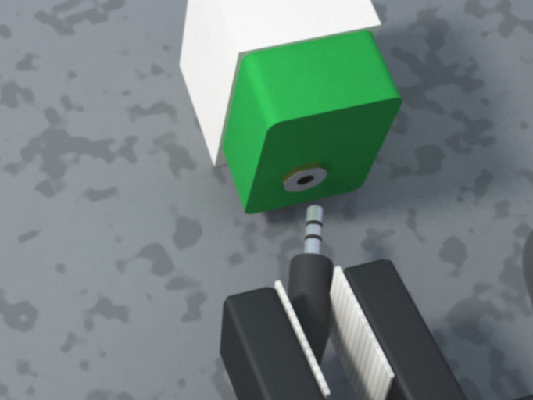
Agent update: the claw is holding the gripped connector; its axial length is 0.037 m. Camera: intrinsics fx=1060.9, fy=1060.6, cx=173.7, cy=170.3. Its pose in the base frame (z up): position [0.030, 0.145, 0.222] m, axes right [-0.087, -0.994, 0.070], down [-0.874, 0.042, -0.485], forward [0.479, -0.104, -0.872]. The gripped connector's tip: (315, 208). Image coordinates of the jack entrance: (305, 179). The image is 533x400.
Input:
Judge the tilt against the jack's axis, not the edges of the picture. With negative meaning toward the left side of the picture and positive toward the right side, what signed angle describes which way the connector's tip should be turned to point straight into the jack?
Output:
-20°
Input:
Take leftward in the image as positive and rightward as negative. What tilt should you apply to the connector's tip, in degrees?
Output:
20°
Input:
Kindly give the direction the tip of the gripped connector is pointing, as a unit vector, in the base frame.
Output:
[0.97, -0.22, -0.09]
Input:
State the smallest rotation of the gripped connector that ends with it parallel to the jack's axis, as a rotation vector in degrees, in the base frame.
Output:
[1, -5, 24]
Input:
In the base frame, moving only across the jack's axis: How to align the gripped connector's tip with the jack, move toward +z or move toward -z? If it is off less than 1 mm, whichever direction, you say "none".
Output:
none
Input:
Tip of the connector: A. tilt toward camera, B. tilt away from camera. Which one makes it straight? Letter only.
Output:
A
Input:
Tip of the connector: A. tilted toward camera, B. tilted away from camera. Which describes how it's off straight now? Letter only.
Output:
B
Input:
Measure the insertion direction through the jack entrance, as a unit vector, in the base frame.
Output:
[0.98, 0.19, 0.00]
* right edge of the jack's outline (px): (313, 176)
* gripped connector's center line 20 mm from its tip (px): (310, 289)
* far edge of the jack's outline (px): (306, 183)
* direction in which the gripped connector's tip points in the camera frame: [0.13, -0.81, 0.57]
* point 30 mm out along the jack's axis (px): (353, 304)
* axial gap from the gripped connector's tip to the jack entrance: 7.0 mm
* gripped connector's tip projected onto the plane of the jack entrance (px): (304, 180)
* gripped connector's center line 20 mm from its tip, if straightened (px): (347, 291)
